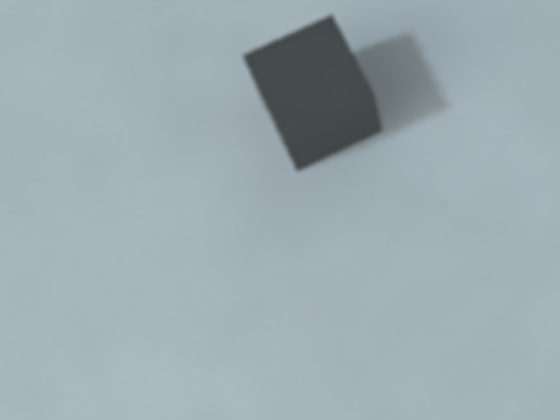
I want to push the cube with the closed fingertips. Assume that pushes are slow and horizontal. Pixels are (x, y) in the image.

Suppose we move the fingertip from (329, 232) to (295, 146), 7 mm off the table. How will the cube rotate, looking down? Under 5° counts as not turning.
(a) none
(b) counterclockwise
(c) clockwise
c
